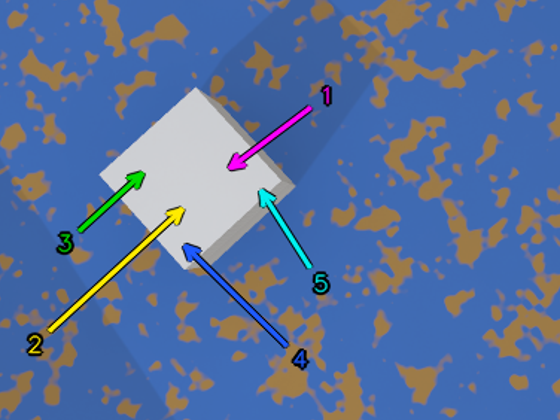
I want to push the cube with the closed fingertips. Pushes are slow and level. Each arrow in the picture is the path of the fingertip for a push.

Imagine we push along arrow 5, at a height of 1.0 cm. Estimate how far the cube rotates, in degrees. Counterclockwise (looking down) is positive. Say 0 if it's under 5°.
14
